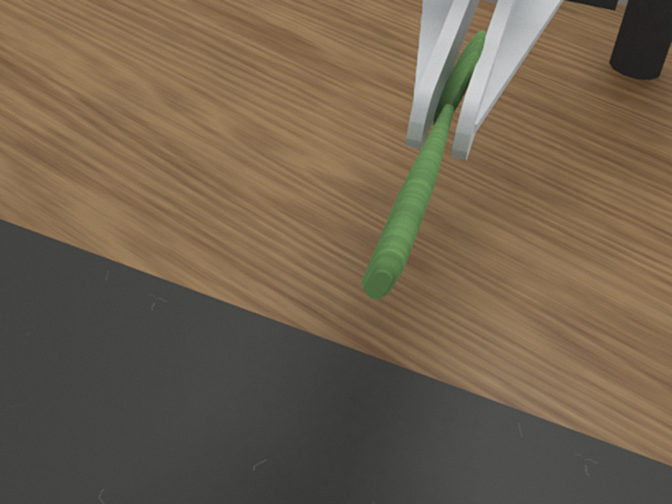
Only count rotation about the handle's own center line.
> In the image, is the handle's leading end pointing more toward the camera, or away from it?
Toward
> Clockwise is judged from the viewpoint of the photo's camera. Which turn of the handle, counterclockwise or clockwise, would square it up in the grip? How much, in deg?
16.2° counterclockwise
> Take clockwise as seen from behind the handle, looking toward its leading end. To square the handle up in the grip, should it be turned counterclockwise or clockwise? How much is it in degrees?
16.2° clockwise
